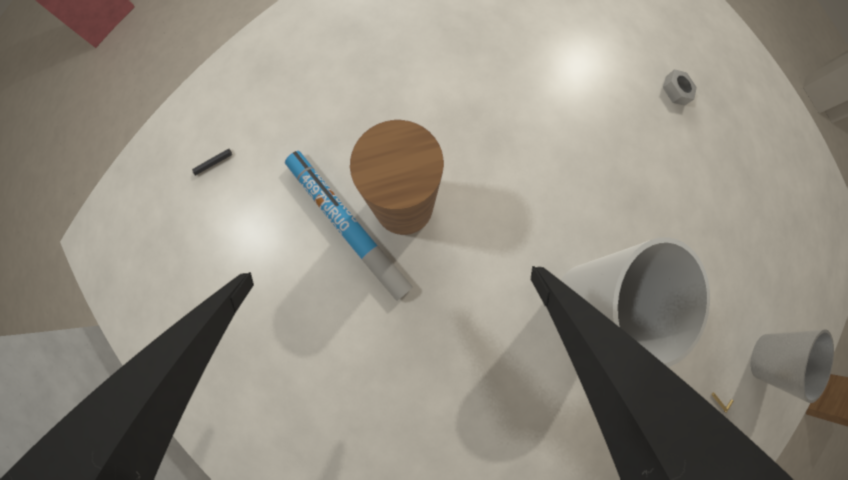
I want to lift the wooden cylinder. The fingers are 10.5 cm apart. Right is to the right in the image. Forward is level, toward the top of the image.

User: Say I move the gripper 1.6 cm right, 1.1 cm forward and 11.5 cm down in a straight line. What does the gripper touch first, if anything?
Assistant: Nothing
